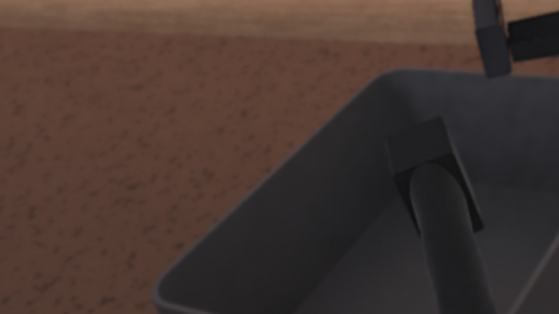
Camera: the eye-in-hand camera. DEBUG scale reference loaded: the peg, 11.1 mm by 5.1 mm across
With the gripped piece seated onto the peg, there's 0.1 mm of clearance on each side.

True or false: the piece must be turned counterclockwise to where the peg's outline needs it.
False

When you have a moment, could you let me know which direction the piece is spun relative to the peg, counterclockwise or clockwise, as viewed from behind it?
Counterclockwise

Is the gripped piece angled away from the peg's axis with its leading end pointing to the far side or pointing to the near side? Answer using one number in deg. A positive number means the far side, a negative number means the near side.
+1

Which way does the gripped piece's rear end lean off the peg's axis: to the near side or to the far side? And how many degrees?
Near side, 1°

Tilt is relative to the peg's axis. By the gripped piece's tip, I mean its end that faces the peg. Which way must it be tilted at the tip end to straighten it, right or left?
right

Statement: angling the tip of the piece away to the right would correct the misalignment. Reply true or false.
true

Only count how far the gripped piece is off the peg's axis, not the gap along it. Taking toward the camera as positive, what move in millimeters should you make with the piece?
5 mm

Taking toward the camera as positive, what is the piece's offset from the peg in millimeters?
-5 mm

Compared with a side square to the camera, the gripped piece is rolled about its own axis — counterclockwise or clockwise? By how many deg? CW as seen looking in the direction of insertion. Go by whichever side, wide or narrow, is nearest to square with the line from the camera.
Counterclockwise, 7°

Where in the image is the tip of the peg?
(493, 51)

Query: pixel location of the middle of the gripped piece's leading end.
(429, 163)

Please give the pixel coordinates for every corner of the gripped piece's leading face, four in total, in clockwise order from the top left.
(383, 136), (441, 114), (472, 188), (416, 210)

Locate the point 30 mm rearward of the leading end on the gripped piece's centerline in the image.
(460, 285)

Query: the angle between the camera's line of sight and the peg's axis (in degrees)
30°

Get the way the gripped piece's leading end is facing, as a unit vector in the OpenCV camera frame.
[-0.14, -0.38, 0.91]

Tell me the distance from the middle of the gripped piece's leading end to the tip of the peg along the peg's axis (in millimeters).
26 mm

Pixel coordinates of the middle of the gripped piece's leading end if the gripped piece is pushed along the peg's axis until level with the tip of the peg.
(428, 80)

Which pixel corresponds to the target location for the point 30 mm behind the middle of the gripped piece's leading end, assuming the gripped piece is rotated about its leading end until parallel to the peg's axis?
(430, 291)
